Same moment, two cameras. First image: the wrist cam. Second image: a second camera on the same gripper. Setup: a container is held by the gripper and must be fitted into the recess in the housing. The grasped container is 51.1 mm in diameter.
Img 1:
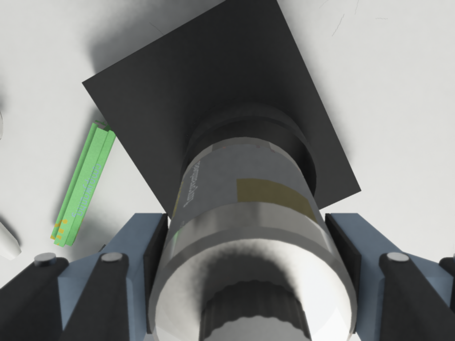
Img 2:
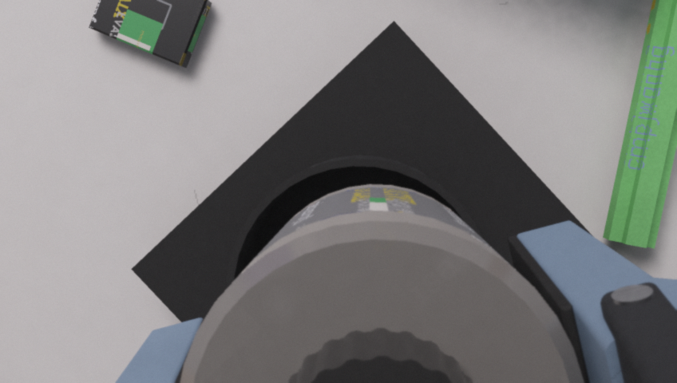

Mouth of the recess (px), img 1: [250, 184]
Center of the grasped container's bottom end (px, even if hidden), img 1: [242, 195]
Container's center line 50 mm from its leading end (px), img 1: [248, 266]
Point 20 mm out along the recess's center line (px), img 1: [252, 204]
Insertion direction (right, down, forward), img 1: [0.00, -0.36, 0.93]
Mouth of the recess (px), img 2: [359, 292]
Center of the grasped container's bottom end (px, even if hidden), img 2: [375, 302]
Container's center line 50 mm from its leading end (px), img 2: [378, 372]
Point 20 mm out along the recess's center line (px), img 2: [357, 311]
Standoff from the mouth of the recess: 13 mm
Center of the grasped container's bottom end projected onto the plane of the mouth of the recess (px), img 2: [375, 290]
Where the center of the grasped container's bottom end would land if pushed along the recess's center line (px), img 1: [241, 183]
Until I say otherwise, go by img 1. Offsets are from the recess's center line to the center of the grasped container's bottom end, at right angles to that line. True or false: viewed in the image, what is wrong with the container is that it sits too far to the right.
False
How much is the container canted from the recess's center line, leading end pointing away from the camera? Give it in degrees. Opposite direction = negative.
0
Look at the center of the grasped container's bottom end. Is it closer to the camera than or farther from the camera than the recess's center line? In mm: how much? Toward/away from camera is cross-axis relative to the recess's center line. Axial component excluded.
Closer, 1 mm
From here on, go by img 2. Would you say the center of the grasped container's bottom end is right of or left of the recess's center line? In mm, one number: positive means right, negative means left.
4
